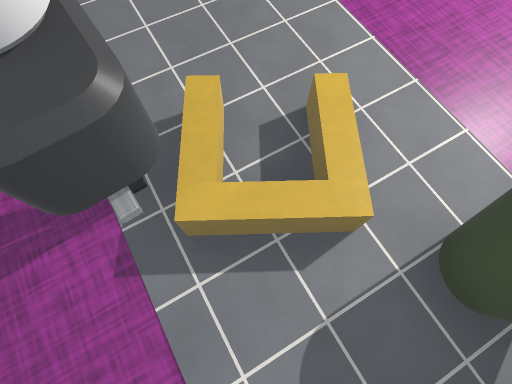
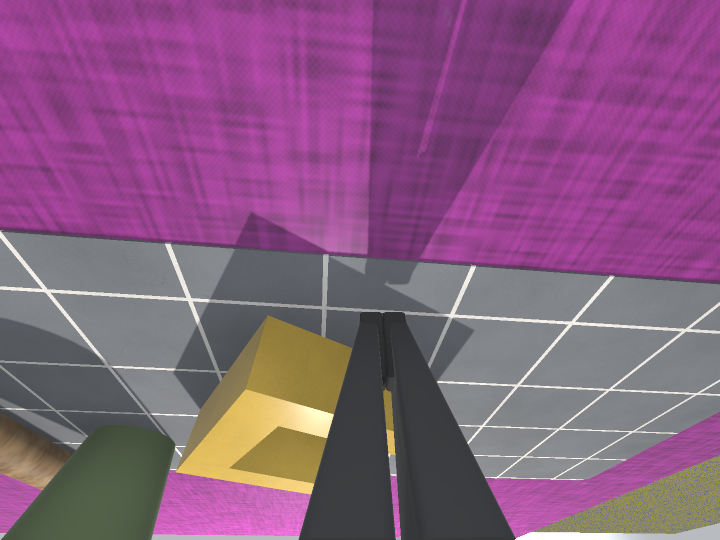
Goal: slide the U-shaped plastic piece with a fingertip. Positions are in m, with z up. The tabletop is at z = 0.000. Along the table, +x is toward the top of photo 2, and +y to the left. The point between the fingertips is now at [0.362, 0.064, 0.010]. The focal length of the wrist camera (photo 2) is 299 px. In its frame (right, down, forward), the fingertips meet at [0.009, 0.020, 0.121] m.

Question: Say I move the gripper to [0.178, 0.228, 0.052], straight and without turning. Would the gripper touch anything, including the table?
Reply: Yes

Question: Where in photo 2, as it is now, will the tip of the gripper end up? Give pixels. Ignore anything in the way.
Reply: [137, 539]

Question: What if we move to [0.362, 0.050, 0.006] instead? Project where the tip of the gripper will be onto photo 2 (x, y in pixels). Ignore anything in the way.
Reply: [415, 310]

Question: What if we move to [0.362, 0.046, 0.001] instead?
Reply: [422, 302]
